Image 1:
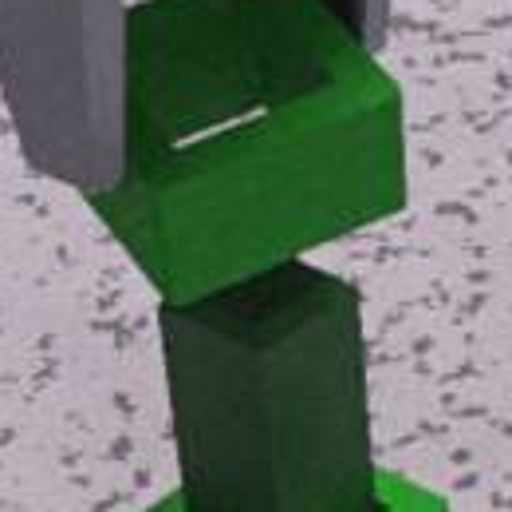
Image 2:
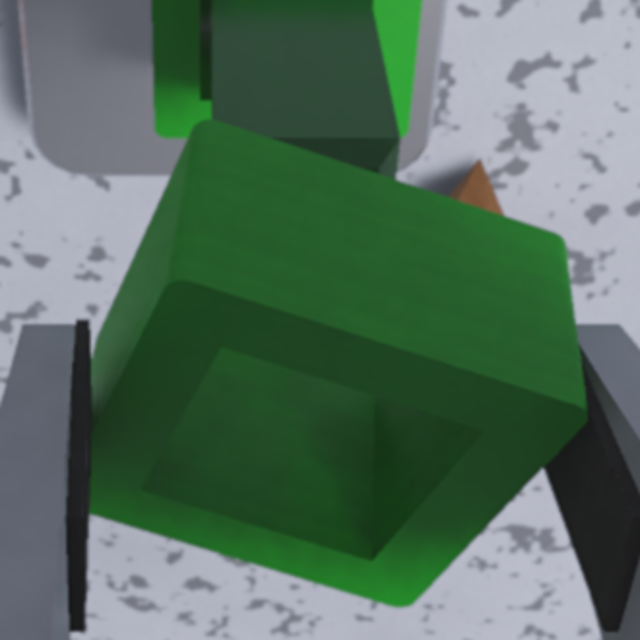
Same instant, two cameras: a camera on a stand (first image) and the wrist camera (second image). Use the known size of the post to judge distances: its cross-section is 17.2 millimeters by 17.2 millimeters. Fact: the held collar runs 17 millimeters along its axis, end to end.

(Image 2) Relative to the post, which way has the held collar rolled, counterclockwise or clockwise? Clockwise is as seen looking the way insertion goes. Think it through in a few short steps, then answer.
Across its leading end, its midline runs from (140, 239) to (482, 349)
Matched to the post, that would run from (133, 278) to (500, 311)
So it's rolled about 19° clockwise
So: clockwise
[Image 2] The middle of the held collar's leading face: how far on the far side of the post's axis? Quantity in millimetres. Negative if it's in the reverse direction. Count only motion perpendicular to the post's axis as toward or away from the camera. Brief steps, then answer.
Image 2: leading end at (313, 294), post at (303, 224)
Image 1: leading end at (229, 183), post at (255, 281)
Let g be the gap along the axis, d the offset away from image 2's camera, and s the offset to the right in image 2
s ≈ 0.2 mm
In image 2 it looks 6.1 mm out along the axis: 0.63 g + 0.78 d = 6.1
In image 1 it looks 11.6 mm out along the axis: 0.84 g - 0.35 d + 0.42 s = 11.6
Solving: g = 12.7 mm, d = -2.4 mm
So: -2.4
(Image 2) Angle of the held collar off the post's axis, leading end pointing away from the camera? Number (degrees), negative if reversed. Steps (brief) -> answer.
If it were straight, the held collar would be seen about 42° from end-on
It's seen about 49° from end-on
Its rear end leans 49 - 42 = 7° away from the camera, so its leading end points towards the camera
So: -7
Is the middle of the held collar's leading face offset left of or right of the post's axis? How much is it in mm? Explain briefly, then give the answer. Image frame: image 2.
Leading end at (313, 294), post at (303, 224)
Gap along the axis ≈ 12.7 mm
Pushed straight on, it lands at (304, 203)
Its miss has a component of 2.4 px right
Scale that way ≈ 10.72 px/mm
Offset = 2.4 / 10.72 = 0.2 mm
So: right, 0.2 mm
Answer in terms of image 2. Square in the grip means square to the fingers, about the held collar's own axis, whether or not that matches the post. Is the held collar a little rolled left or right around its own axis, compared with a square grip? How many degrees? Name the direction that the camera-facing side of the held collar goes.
right, 17°
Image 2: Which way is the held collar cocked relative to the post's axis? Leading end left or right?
right
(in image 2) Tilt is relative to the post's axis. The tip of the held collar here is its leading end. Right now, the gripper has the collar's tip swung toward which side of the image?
Right
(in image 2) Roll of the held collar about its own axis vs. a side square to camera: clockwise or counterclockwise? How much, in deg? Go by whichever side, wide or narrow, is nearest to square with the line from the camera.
clockwise, 19°
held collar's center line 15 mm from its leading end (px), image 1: (217, 80)
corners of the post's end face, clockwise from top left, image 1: (177, 288), (253, 239), (333, 274), (258, 325)
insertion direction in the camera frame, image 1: [0.05, 0.81, 0.58]
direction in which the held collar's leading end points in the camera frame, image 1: [0.02, 0.71, 0.70]
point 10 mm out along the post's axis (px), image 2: (310, 295)
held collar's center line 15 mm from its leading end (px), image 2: (303, 441)
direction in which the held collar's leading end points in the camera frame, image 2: [0.16, -0.64, 0.75]
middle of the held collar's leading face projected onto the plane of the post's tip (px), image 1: (240, 275)
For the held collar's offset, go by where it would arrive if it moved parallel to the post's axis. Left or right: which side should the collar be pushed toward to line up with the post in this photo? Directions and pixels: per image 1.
right
